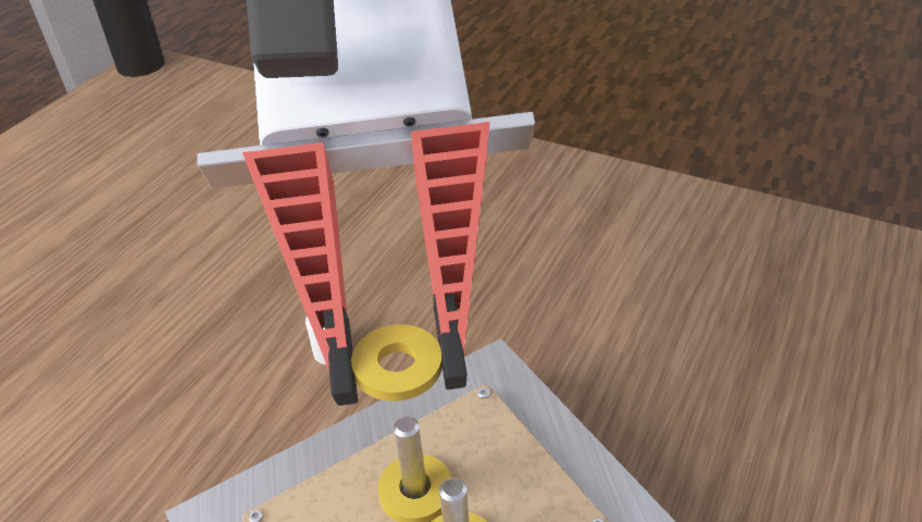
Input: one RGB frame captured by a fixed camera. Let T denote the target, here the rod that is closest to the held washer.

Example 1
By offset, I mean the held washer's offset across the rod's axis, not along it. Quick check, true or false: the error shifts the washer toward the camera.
True

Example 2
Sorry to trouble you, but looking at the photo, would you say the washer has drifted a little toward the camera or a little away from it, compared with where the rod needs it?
toward

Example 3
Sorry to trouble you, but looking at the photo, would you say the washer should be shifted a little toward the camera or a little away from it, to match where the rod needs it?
away
